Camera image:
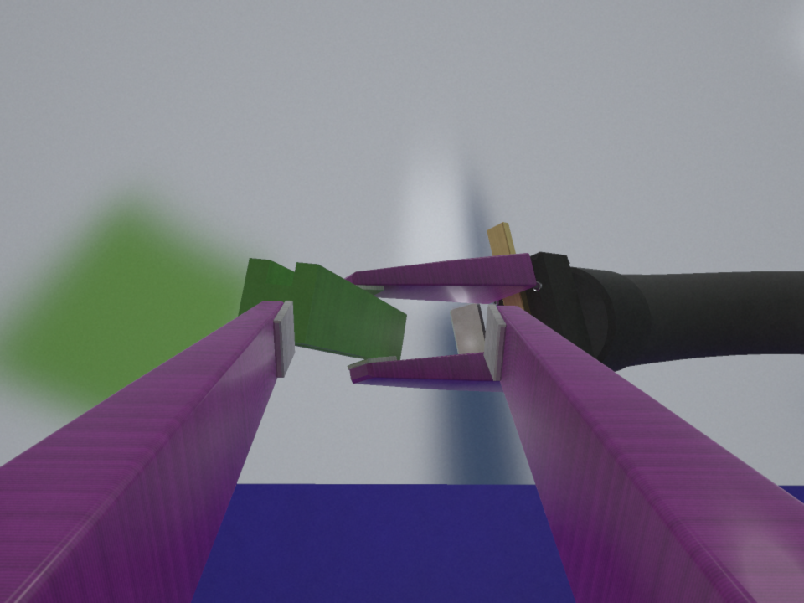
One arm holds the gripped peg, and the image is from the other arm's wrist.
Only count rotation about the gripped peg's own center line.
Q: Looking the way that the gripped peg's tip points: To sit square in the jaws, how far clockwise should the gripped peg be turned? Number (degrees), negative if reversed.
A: 20
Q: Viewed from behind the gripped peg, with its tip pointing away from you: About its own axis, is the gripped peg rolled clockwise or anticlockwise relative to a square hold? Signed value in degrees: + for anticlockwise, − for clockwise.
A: 20
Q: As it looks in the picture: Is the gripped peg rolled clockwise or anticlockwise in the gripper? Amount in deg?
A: 20° clockwise
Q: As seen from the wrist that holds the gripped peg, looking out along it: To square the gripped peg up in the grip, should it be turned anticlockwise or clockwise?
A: clockwise
